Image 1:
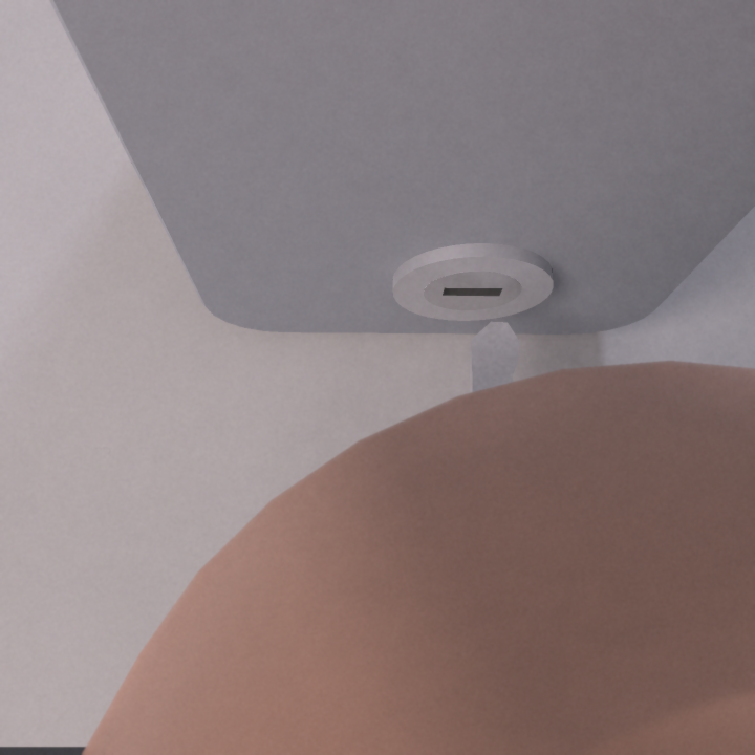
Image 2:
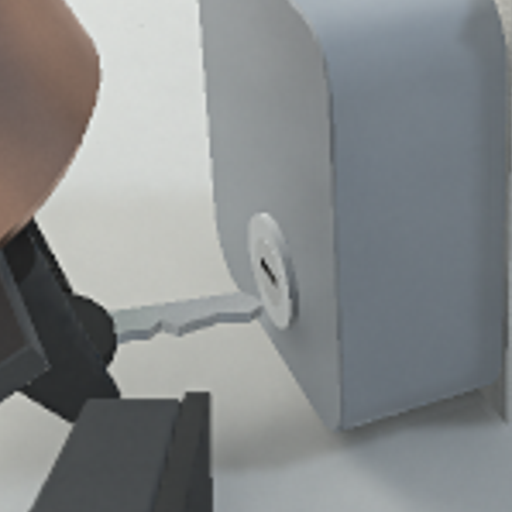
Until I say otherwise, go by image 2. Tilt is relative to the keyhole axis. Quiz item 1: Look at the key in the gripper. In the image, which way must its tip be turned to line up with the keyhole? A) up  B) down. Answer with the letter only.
A
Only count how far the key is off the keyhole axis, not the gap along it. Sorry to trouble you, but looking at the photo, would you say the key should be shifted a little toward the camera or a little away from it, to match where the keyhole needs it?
away
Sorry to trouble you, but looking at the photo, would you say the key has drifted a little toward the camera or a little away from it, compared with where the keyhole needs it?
toward
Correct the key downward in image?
No
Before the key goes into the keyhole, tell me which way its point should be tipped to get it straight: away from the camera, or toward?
Toward
